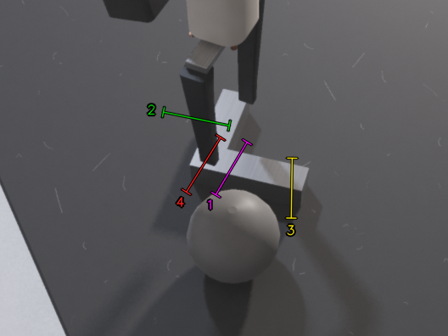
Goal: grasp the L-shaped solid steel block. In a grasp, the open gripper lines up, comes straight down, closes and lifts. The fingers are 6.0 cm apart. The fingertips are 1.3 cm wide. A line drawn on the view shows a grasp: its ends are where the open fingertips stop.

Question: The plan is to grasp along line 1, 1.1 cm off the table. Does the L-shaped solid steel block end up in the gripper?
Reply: Yes
